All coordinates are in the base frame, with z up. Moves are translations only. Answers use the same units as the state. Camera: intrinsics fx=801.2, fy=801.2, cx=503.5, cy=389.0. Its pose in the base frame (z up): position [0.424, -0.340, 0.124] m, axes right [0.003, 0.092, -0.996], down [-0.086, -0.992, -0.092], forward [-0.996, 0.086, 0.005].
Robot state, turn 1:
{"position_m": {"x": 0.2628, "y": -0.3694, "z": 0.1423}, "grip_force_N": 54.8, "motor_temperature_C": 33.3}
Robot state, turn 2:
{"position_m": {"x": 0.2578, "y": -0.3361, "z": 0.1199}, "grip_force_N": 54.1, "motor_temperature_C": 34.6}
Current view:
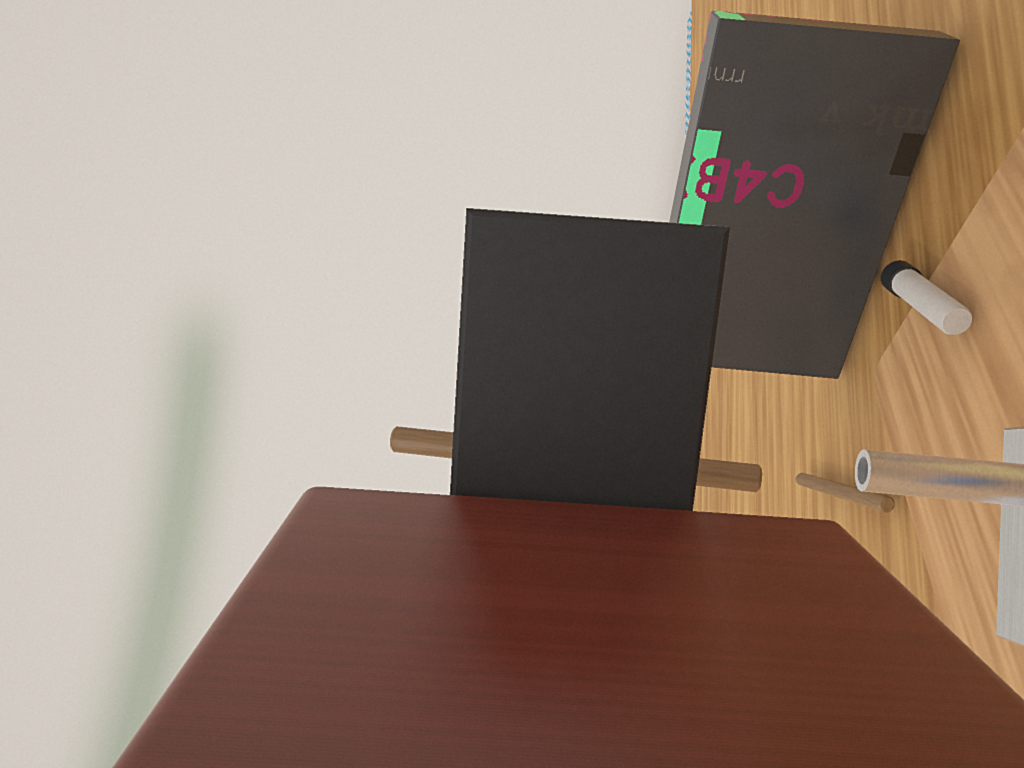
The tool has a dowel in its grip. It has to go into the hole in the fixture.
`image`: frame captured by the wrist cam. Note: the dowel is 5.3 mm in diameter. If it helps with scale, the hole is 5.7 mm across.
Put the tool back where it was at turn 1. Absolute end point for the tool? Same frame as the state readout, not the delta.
{"x": 0.2628, "y": -0.3694, "z": 0.1423}

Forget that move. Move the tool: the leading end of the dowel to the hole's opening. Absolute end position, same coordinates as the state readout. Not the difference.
{"x": 0.2500, "y": -0.3325, "z": 0.0971}

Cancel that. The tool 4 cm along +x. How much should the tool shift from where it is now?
{"x": 0.0400, "y": 0.0000, "z": 0.0000}
